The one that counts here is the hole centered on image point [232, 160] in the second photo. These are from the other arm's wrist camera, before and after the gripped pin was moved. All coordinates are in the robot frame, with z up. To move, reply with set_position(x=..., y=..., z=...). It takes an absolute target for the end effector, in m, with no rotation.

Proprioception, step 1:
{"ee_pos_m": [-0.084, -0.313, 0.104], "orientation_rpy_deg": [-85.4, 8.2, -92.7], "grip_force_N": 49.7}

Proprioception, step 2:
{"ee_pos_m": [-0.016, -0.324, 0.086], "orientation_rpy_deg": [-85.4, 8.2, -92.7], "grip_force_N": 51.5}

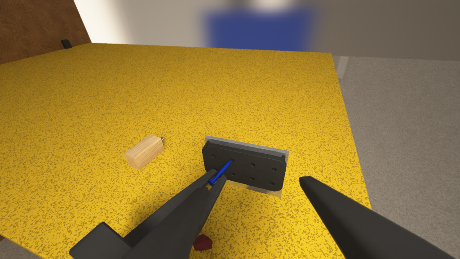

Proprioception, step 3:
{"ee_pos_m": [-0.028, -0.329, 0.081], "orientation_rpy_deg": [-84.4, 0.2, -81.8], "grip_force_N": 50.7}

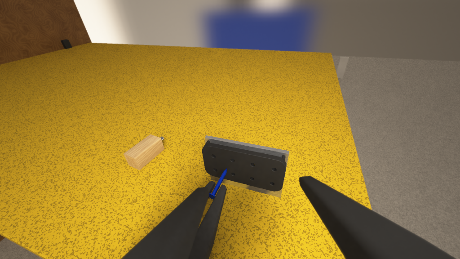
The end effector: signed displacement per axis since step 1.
[0.056, -0.016, -0.023]
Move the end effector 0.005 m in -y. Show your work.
Now at [-0.028, -0.329, 0.081]
Move by [0.000, -0.005, 0.000]
x: -0.028 + 0.000 = -0.028
y: -0.329 - 0.005 = -0.334
z: 0.081 + 0.000 = 0.081
=> set_position(x=-0.028, y=-0.334, z=0.081)
